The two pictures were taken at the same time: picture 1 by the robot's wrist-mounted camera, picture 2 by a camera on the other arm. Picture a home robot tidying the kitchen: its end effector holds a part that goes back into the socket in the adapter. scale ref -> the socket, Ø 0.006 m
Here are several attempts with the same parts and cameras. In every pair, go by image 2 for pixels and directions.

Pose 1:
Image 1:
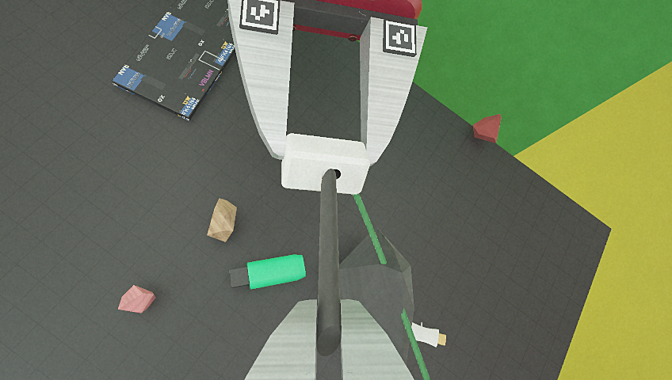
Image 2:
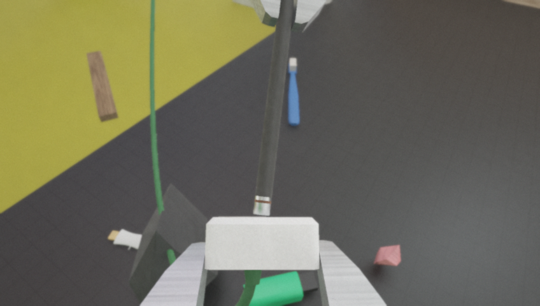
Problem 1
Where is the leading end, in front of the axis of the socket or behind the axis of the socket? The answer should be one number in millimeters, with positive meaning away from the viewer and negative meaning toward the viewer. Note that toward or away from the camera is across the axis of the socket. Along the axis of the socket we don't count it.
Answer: -1

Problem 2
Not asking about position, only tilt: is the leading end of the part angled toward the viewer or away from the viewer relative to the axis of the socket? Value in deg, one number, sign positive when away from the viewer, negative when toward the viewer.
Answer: +4

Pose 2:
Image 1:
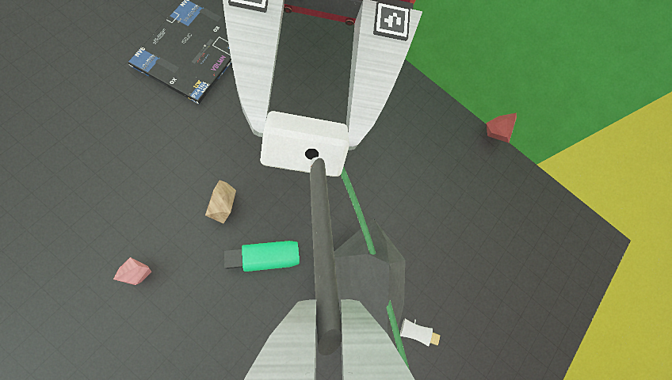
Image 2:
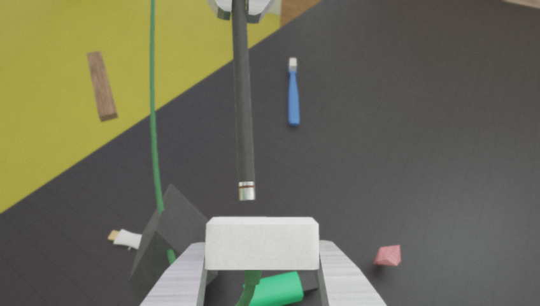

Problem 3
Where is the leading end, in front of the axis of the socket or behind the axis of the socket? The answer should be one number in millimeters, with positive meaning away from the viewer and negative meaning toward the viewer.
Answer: 0

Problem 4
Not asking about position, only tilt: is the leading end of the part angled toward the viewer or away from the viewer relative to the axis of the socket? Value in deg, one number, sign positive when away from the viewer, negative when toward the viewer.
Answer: 0

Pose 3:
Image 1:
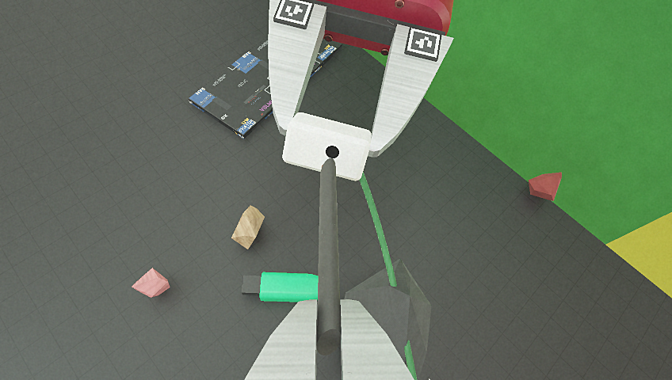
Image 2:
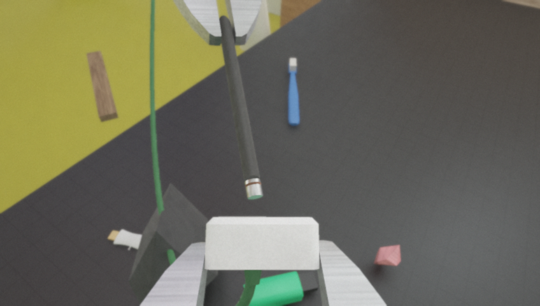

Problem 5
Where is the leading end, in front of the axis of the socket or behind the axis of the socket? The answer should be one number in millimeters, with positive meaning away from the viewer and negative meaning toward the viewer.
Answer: +2

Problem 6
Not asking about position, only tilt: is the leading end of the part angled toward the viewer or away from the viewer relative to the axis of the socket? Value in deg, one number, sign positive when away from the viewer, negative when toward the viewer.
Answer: -11

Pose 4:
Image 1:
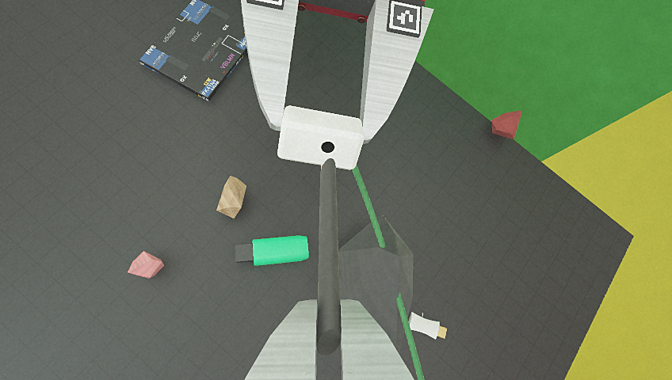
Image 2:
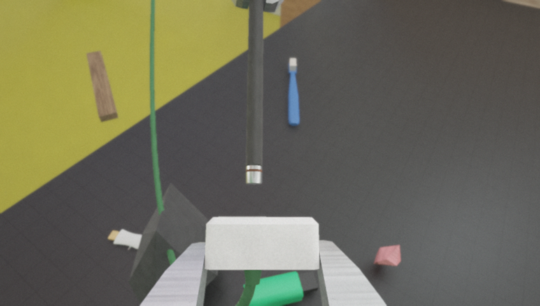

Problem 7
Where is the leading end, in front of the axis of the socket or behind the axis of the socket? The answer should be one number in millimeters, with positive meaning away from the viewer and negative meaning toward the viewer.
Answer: 0

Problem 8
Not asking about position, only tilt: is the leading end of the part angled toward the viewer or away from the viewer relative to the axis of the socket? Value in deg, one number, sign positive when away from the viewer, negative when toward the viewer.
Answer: 0

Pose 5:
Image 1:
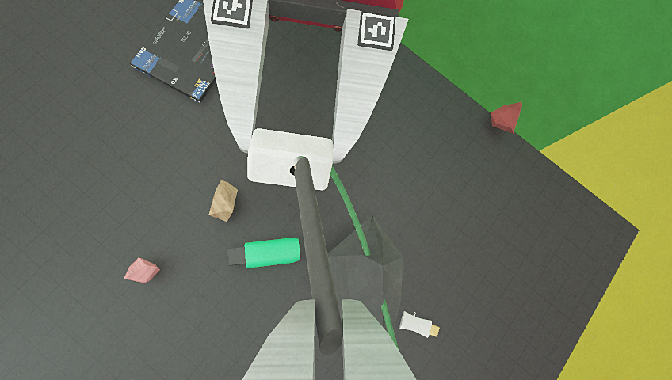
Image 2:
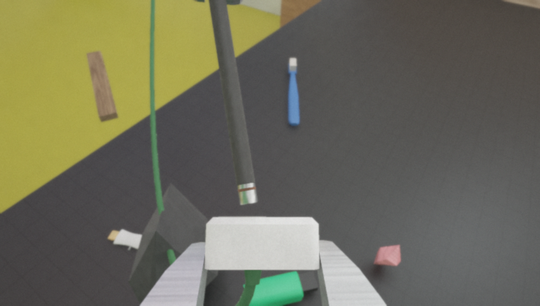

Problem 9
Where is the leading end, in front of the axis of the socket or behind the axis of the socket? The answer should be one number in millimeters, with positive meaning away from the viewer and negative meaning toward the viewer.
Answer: -10

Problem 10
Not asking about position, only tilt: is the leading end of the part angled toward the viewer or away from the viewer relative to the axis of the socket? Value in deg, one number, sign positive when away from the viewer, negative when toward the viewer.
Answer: +4

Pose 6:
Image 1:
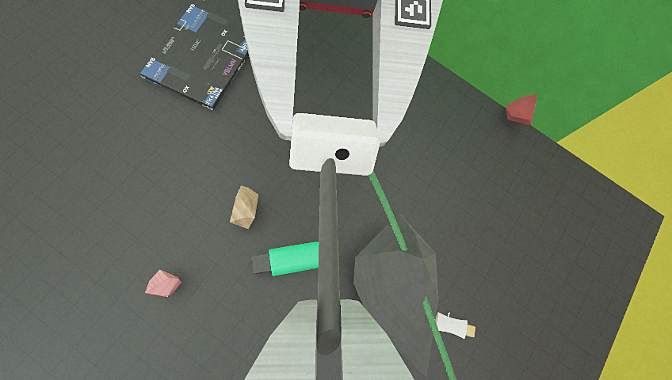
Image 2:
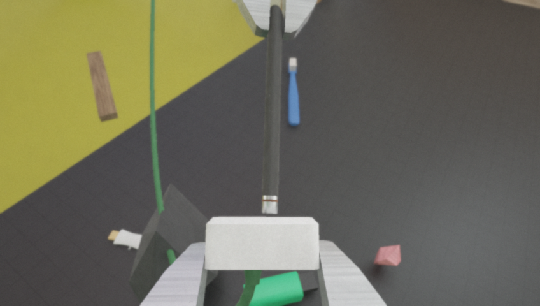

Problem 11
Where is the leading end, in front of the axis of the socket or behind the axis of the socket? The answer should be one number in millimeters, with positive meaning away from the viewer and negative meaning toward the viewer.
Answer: +4

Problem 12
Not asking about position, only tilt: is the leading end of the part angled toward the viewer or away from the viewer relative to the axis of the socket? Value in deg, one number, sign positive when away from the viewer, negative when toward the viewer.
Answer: 0
